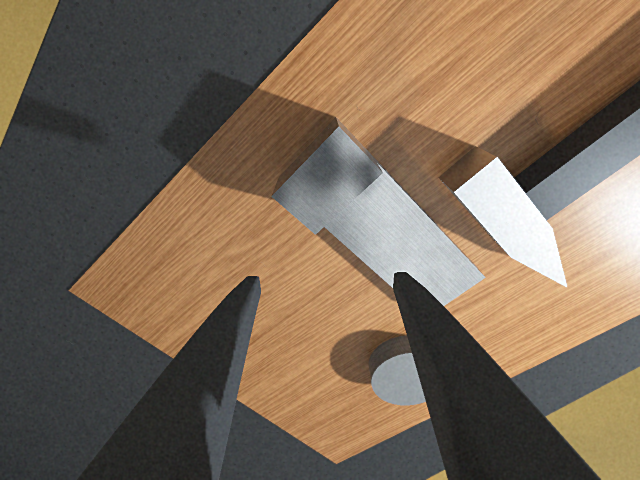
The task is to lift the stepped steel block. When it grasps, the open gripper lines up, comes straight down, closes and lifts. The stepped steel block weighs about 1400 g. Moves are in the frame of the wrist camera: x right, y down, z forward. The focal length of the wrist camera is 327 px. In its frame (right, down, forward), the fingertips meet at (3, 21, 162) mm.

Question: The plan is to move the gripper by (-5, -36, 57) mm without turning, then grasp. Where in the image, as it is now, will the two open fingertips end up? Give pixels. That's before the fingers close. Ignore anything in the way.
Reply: (267, 219) and (366, 216)

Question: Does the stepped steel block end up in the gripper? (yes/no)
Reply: no

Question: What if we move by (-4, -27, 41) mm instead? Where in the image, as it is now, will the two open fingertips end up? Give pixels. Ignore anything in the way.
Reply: (265, 232) and (371, 229)

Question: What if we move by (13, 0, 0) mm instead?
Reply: (286, 284) and (420, 280)

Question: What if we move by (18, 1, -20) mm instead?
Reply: (292, 292) and (444, 288)

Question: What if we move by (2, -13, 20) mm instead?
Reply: (269, 256) and (388, 253)

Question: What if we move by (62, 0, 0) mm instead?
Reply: (384, 284) and (518, 280)

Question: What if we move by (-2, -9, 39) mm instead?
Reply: (268, 261) and (375, 258)

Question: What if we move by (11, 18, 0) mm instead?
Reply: (281, 321) and (414, 317)
